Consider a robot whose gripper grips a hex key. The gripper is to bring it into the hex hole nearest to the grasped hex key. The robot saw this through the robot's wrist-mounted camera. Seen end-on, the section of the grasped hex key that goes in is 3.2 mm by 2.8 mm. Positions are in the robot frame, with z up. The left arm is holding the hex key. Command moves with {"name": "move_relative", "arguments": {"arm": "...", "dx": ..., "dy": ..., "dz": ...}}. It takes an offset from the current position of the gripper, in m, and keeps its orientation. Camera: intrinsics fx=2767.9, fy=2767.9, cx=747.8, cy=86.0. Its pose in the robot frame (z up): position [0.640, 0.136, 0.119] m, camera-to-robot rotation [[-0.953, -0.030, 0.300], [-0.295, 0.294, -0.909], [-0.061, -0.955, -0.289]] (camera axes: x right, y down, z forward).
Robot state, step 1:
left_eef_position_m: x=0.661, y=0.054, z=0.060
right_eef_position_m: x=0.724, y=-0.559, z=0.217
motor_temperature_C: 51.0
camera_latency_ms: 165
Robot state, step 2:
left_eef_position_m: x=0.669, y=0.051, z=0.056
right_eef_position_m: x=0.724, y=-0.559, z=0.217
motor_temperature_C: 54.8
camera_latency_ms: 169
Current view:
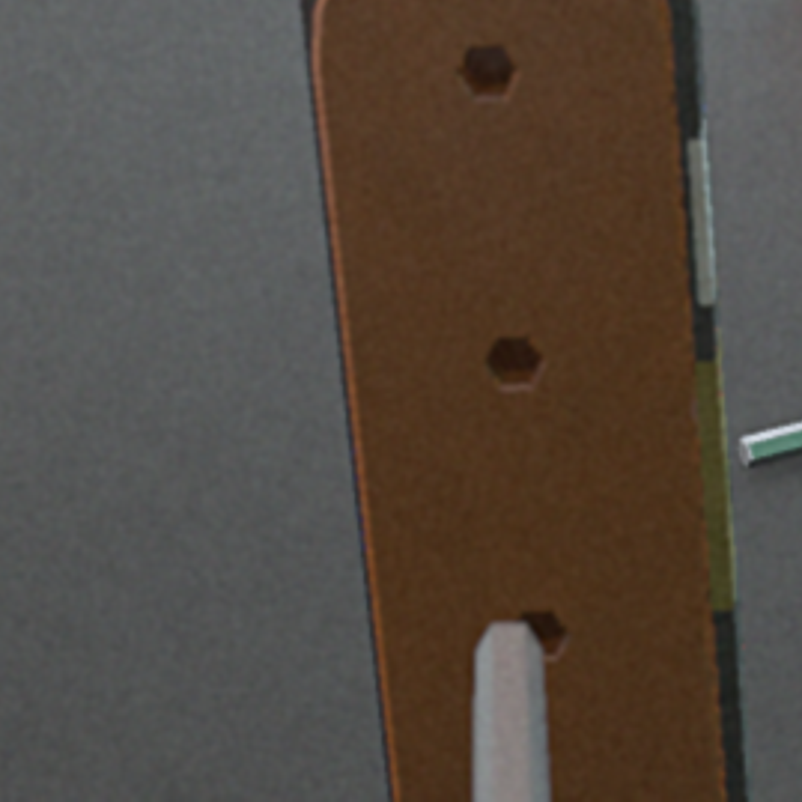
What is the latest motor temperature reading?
54.8 C

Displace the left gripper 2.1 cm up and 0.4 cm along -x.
{"name": "move_relative", "arguments": {"arm": "left", "dx": -0.004, "dy": 0.000, "dz": 0.021}}

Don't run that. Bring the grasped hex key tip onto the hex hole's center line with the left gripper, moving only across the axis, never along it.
{"name": "move_relative", "arguments": {"arm": "left", "dx": 0.002, "dy": 0.001, "dz": 0.001}}
